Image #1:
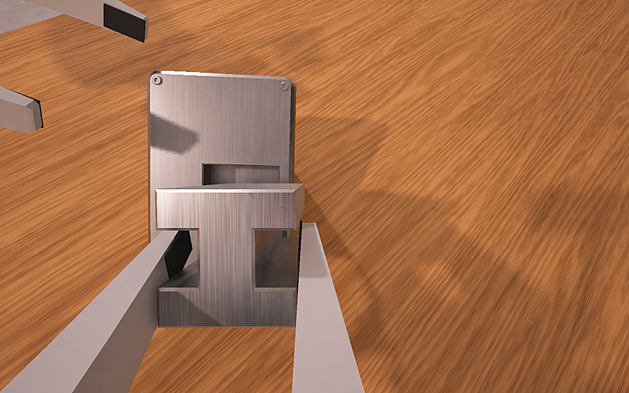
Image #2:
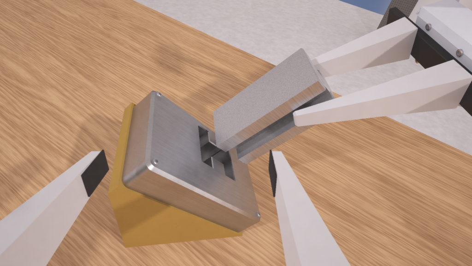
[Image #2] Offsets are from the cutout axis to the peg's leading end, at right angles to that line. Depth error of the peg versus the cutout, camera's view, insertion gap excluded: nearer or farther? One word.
farther
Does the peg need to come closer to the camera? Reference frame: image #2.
Yes.
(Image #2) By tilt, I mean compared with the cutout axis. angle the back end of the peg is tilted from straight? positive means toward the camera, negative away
+4°
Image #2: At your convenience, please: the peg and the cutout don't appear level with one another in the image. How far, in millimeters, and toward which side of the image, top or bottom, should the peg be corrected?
Toward the bottom, 3.9 mm
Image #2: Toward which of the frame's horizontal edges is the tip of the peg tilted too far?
Toward the top edge
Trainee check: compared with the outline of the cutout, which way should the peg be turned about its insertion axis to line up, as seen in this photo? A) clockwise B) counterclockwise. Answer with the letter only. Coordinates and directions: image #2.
A
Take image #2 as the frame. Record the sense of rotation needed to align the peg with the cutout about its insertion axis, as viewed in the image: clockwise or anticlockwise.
clockwise
